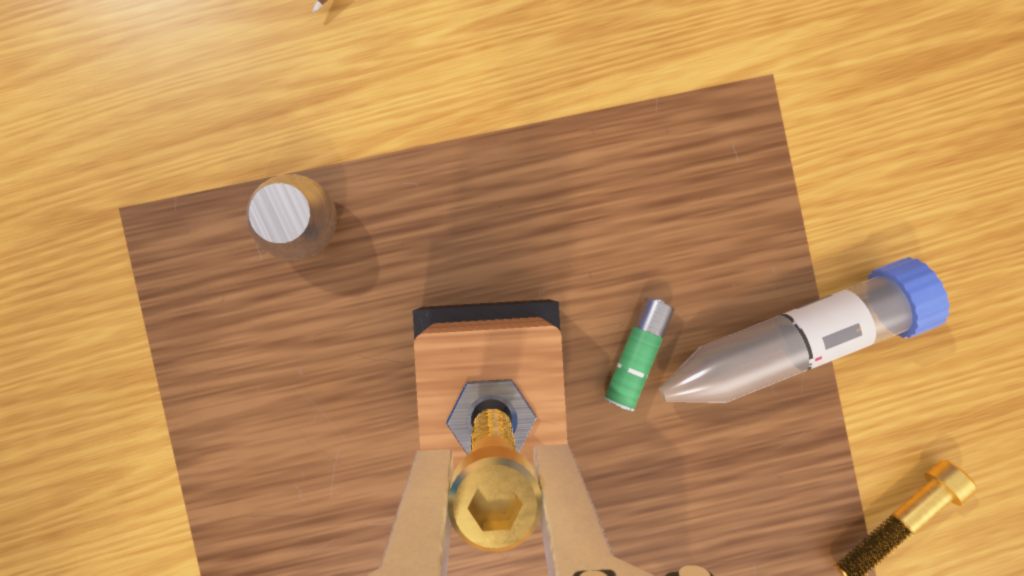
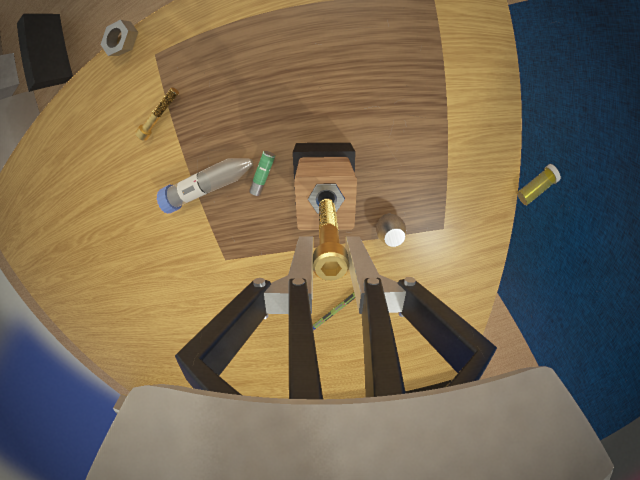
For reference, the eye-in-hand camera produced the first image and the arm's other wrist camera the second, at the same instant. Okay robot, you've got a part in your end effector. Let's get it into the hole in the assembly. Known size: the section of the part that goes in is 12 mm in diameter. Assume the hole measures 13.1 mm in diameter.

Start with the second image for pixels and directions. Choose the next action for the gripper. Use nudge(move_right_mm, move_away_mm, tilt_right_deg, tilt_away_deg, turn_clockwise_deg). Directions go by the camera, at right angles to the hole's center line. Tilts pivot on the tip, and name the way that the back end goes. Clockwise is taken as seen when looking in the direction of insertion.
nudge(0.0, -0.2, 0, 0, 0)
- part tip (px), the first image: (492, 427)
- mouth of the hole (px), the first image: (491, 420)
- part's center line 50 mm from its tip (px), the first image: (493, 475)
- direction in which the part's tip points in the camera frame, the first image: [-0.04, -0.01, 1.00]
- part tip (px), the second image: (326, 205)
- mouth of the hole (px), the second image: (326, 199)
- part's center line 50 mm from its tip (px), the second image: (329, 245)
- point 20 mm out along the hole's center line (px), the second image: (327, 211)
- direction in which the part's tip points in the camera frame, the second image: [0.00, -0.56, 0.83]
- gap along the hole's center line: 10.7 mm
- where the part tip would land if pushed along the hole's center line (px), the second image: (326, 199)
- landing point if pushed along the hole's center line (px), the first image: (491, 420)
